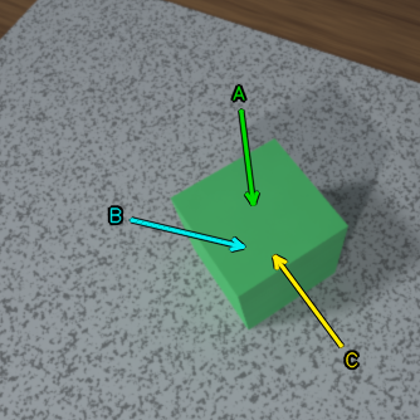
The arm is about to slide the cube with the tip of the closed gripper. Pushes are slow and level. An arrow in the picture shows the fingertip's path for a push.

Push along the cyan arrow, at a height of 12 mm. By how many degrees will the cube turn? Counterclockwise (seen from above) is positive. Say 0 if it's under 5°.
10
